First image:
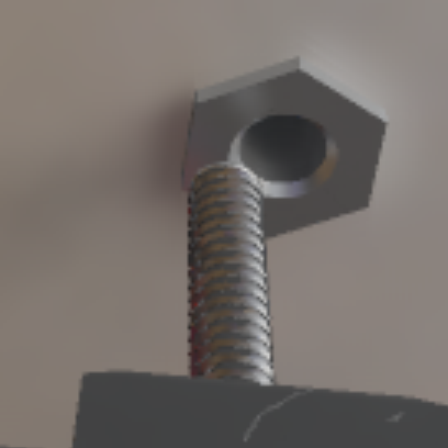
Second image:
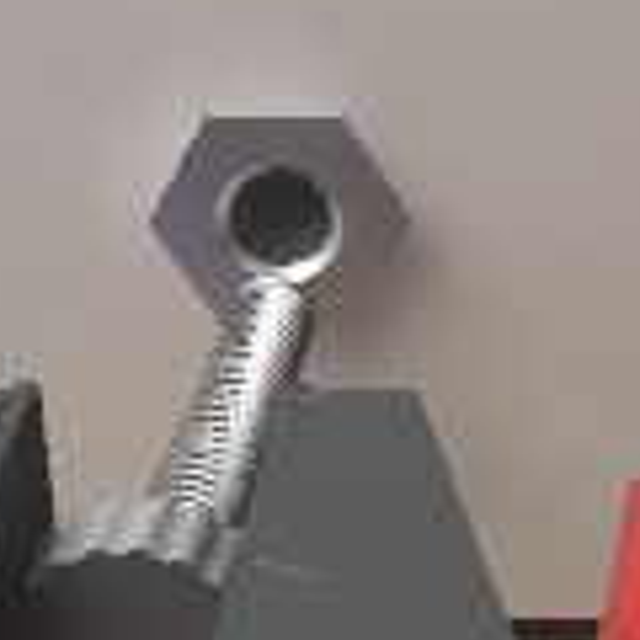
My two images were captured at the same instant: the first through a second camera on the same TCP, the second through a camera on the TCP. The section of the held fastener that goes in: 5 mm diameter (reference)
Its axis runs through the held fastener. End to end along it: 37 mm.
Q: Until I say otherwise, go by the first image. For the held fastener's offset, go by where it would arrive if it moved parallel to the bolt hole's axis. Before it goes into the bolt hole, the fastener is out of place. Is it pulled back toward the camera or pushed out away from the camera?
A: Pulled back
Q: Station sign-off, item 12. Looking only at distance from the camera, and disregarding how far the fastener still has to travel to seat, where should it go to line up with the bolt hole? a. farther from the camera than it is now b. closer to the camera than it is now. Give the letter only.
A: a
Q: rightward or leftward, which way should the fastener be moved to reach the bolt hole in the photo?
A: rightward
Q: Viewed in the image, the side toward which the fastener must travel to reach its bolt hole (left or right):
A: Right
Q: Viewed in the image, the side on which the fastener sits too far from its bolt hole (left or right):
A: Left
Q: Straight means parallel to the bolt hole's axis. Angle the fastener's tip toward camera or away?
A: toward
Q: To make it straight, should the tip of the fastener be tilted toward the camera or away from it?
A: The tip should be tilted 3° toward the camera.
